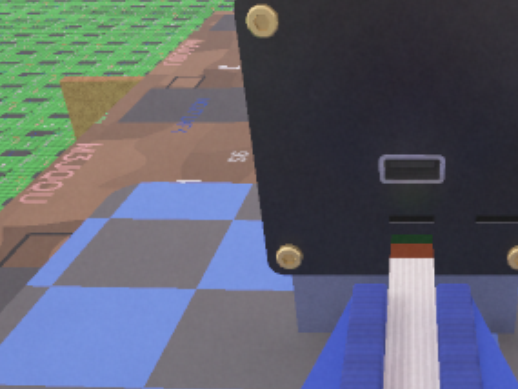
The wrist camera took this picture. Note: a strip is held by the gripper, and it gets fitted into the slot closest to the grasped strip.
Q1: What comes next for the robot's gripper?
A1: It's lined up and straight, so slide it straight in.

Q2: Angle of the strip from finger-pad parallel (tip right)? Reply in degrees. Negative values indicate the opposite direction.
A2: 0

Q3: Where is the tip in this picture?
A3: (411, 235)

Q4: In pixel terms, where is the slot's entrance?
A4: (411, 219)

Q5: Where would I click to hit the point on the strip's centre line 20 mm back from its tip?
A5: (411, 285)

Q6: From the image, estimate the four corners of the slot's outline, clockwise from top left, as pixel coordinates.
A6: (390, 216), (433, 216), (433, 222), (390, 222)

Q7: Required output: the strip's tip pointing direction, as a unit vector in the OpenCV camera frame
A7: [0.01, -0.55, 0.83]

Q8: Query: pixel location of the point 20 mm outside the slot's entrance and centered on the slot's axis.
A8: (411, 265)

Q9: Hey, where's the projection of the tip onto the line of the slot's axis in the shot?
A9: (411, 235)

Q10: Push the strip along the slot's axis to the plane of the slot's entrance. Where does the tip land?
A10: (411, 219)

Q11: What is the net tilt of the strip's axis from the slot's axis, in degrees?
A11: 0

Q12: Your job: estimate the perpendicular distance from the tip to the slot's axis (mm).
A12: 0.0
